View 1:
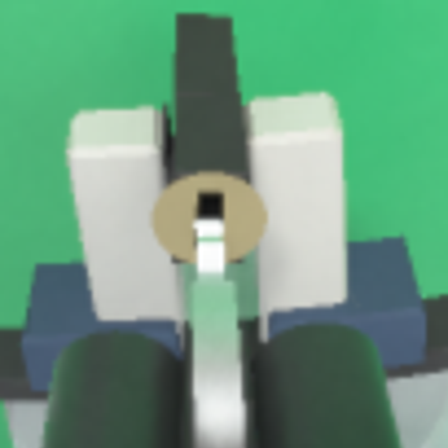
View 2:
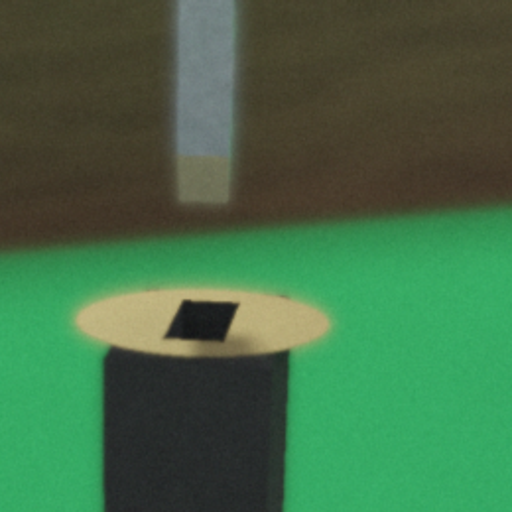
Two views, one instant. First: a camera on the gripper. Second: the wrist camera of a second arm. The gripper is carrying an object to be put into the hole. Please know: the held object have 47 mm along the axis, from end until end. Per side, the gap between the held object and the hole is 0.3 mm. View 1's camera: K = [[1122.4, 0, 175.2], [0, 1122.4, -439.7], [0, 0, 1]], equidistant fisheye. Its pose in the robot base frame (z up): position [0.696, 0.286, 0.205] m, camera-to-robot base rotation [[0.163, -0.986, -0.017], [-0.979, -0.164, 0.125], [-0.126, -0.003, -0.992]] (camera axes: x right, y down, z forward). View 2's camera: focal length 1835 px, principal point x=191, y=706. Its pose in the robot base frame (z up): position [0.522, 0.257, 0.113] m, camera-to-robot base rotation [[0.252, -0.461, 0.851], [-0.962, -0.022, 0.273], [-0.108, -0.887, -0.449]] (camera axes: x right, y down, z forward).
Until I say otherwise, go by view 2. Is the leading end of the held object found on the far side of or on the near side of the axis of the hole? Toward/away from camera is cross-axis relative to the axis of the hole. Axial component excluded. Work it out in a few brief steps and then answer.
View 2: tip at x=204, y=198, hole at x=202, y=320
View 1: tip at x=208, y=230, hole at x=209, y=220
Let g be the gap along the axis, d the offset away from view 2's camera, and s the offset to the right in view 2
s ≈ 0.0 mm
In view 2 it looks 6.5 mm out along the axis: 0.97 g + 0.26 d = 6.5
In view 1 it looks 1.2 mm out along the axis: 0.54 g - 0.84 d - 0.03 s = 1.2
Solving: g = 6.0 mm, d = 2.5 mm
So: Far side

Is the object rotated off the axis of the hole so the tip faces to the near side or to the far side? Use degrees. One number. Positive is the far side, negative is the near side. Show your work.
If it were straight, the object would be seen about 79° from end-on
It's seen about 78° from end-on
Its rear end leans 79 - 78 = 1° to the near side, so its tip points to the far side
So: 1

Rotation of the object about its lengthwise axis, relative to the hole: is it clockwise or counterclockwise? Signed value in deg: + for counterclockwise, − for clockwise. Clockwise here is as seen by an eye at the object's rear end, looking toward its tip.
5
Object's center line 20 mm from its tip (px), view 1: x=214, y=334
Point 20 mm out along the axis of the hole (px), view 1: x=213, y=316
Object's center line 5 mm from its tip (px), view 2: x=206, y=102
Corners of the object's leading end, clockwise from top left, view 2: x=180, y=193, x=230, y=194, x=229, y=204, x=177, y=202
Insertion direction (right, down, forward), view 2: [-0.01, 0.89, 0.45]
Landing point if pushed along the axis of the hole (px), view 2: x=202, y=309
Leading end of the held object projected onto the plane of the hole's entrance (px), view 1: x=207, y=203

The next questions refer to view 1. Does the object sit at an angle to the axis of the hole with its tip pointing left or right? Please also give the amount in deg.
0°
